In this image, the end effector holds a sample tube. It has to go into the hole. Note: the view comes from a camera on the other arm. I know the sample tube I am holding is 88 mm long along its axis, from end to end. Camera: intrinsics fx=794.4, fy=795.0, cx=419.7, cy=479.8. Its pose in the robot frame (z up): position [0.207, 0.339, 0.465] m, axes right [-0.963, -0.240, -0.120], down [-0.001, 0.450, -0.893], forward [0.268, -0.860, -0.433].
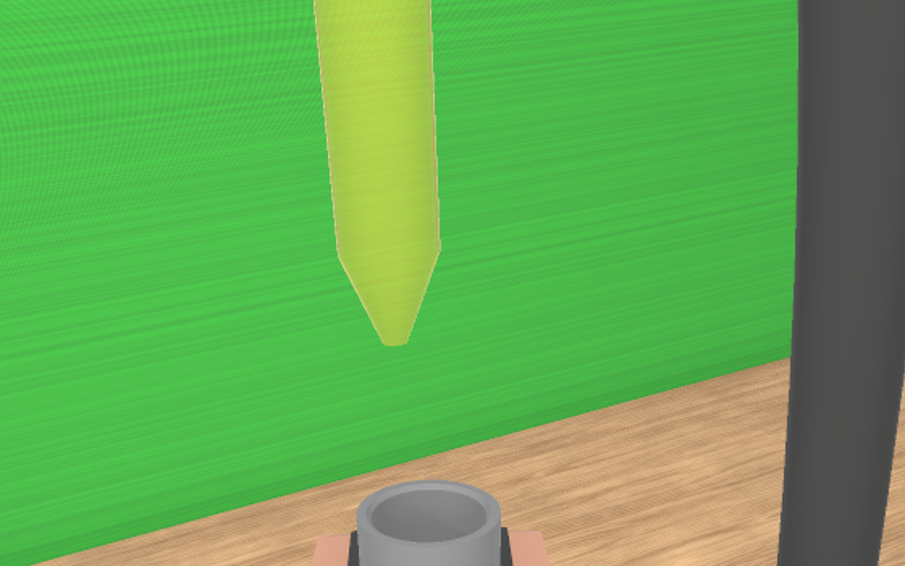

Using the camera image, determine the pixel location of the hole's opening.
(428,510)

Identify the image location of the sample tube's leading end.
(395,342)

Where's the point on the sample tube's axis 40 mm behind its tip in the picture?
(373,25)

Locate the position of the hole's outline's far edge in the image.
(426,485)

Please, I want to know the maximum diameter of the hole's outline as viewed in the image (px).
116 px

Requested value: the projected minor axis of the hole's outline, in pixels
54 px

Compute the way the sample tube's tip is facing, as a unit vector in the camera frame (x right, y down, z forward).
[0.05, 0.89, 0.45]

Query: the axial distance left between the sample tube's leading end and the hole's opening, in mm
15.6 mm

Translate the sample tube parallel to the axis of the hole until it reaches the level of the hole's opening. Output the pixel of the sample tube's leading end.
(399,441)

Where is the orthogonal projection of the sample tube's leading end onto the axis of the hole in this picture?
(425,394)

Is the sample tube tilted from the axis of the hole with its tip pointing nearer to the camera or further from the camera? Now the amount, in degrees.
Further, 1°

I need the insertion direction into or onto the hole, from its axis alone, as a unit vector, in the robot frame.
[0.09, 0.03, -1.00]

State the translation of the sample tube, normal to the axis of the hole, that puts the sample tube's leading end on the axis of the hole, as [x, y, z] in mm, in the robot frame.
[-9.7, 21.3, -0.3]

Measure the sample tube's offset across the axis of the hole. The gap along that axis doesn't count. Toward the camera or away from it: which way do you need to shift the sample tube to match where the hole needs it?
Toward

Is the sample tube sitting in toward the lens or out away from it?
out

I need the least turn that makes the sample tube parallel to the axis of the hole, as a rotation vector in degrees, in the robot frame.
[1, -1, 0]

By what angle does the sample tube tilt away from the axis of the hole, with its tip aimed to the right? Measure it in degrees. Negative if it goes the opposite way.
+1

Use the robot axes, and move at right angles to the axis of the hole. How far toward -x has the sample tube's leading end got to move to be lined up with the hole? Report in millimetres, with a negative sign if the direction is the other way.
+9.7

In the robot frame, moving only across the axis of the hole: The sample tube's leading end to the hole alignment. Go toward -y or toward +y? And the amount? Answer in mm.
+y, 21.3 mm

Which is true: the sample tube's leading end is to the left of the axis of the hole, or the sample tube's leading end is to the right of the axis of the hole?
Left

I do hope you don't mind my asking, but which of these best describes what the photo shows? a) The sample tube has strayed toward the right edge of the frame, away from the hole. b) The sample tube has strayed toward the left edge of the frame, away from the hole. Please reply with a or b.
b

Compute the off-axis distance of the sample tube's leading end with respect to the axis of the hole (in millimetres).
23.5 mm
